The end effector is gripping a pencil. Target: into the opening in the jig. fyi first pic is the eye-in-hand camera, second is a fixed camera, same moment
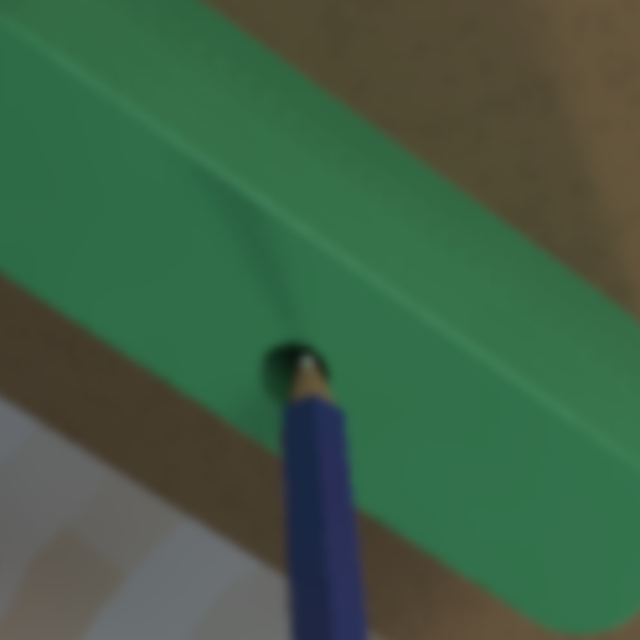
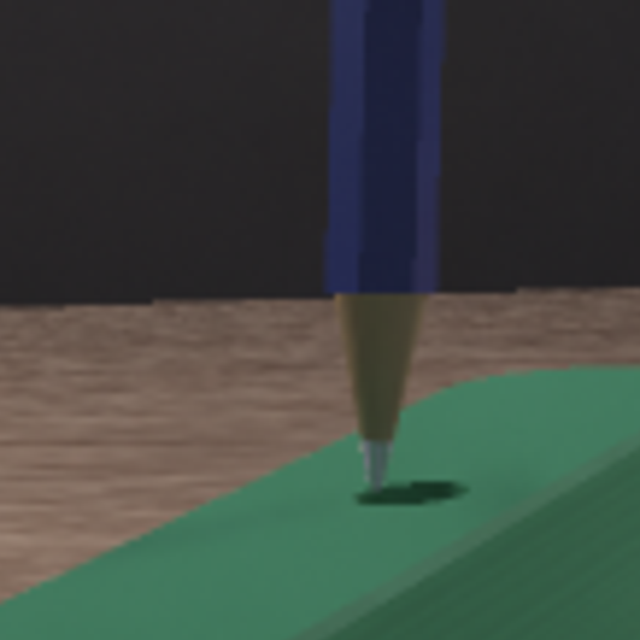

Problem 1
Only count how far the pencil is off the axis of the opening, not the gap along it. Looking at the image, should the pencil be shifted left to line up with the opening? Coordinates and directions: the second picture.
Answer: No
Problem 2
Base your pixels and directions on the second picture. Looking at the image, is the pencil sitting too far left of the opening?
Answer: Yes
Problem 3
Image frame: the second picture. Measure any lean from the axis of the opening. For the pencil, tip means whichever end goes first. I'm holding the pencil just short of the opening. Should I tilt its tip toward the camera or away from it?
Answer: Away from the camera.
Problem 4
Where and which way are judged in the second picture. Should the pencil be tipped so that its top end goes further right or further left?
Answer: left
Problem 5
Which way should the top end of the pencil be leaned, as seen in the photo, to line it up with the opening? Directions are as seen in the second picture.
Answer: Left
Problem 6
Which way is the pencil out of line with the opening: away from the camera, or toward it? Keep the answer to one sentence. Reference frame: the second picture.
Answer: It is out of line away from the camera.
